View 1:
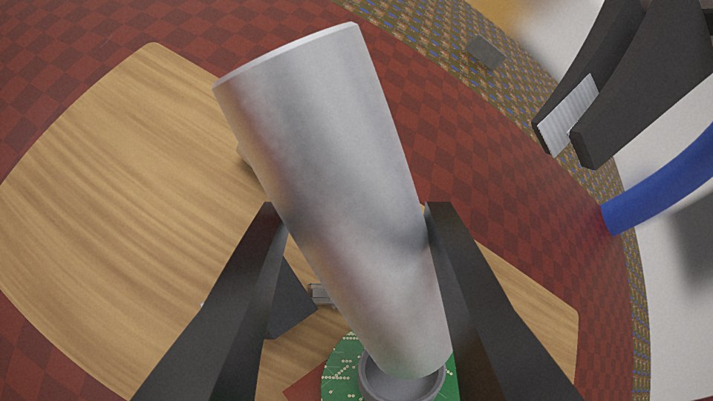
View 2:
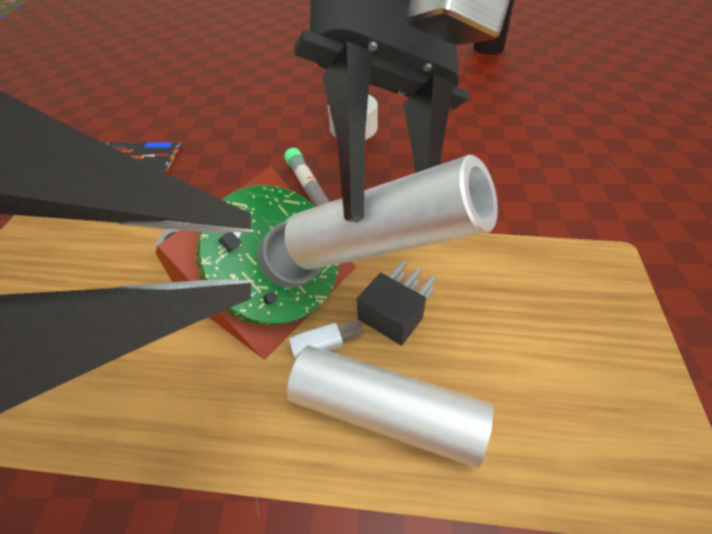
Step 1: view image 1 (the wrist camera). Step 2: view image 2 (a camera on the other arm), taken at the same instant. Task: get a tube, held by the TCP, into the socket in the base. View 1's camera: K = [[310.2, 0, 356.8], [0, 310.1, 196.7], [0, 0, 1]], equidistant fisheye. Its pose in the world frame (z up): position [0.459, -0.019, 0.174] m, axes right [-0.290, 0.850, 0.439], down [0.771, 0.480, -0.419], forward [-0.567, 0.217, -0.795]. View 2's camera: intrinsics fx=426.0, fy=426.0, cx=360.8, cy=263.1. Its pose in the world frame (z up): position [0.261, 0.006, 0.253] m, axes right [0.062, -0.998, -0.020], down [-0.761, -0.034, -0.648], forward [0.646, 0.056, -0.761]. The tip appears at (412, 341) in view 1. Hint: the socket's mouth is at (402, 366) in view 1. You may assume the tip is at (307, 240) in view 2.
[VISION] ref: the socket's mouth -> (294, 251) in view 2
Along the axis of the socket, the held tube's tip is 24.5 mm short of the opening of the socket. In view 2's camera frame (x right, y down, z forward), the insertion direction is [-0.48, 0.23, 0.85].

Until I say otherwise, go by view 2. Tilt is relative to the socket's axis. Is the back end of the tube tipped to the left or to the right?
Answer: right

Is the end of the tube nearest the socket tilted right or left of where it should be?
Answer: left

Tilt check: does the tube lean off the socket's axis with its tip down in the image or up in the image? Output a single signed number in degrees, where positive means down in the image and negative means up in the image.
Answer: -1

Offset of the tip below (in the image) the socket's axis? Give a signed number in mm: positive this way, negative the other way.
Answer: -0.3

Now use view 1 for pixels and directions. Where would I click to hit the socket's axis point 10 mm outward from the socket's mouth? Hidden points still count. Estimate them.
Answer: (405, 357)

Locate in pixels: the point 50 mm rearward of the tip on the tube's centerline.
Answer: (373, 255)

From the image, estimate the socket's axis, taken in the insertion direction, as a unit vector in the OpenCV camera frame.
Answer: [0.00, 0.84, 0.54]

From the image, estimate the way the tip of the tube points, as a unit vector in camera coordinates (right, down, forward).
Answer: [0.35, 0.81, 0.48]

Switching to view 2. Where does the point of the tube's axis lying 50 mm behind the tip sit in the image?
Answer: (372, 223)

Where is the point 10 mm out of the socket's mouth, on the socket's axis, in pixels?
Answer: (300, 247)

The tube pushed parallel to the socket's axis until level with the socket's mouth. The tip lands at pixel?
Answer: (293, 251)

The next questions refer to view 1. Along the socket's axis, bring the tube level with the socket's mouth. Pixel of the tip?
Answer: (405, 367)
